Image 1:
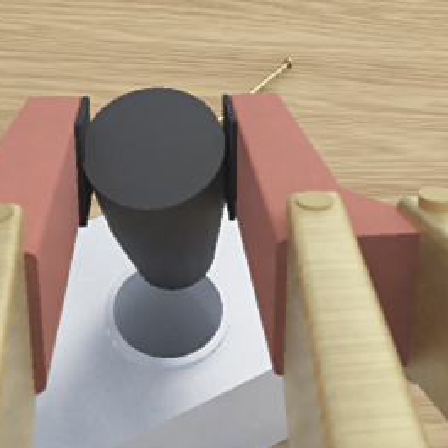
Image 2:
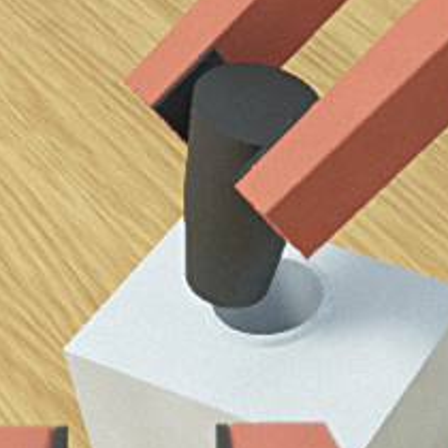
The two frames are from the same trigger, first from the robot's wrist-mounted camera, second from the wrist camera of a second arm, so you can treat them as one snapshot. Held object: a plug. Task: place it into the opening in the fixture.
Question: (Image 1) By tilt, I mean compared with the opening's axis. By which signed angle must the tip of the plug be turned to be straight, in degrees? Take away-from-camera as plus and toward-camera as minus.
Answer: -12°
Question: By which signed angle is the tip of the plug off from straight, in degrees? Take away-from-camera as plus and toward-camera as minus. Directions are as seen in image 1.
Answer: +12°
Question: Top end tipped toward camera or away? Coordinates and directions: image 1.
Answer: toward
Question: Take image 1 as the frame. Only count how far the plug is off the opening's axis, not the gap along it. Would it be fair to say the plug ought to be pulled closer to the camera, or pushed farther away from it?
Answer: pulled
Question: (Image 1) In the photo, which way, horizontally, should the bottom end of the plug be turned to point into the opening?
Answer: Left
